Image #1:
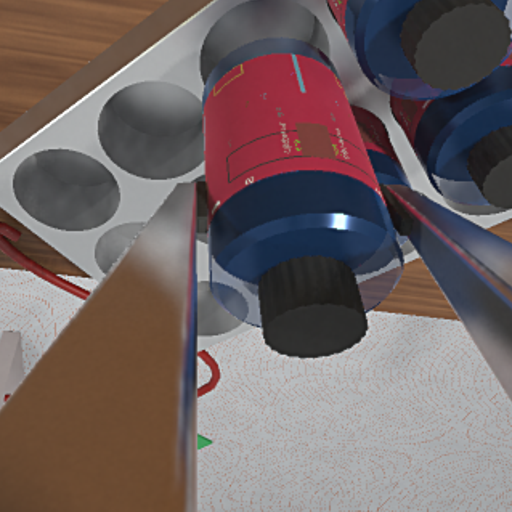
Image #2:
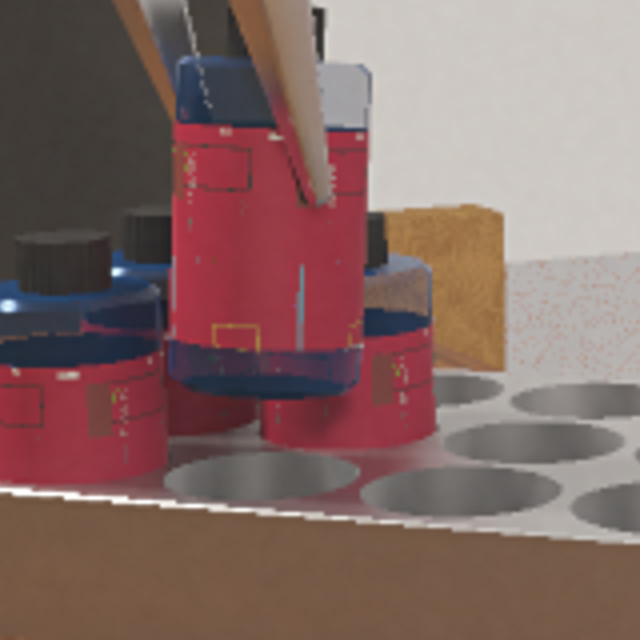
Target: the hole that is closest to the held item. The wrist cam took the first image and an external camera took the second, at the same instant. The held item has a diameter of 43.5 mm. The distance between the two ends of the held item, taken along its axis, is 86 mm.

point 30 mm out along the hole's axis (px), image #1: [273, 107]
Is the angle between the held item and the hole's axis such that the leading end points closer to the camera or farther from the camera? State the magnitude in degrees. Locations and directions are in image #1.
5° closer
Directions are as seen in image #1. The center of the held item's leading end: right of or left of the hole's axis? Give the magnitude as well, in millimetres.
0 mm
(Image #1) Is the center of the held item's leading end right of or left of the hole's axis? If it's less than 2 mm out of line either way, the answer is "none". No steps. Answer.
none
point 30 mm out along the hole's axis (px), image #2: [257, 347]
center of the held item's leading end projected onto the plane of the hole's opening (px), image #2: [267, 474]
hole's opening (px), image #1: [264, 62]
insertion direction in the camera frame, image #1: [0.02, -0.65, 0.76]
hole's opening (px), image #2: [262, 475]
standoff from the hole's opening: 21 mm
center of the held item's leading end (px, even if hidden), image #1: [269, 96]
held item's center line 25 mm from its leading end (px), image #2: [268, 276]
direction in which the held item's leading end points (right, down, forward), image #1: [0.00, -0.71, 0.70]
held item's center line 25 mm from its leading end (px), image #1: [279, 146]
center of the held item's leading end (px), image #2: [264, 385]
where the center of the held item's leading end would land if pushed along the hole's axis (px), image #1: [263, 66]
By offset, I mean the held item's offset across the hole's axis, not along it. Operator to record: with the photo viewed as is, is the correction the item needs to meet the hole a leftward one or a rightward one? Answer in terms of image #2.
Leftward
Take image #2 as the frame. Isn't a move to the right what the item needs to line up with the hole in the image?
No
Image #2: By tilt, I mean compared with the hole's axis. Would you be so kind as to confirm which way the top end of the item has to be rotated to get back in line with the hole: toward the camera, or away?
Toward
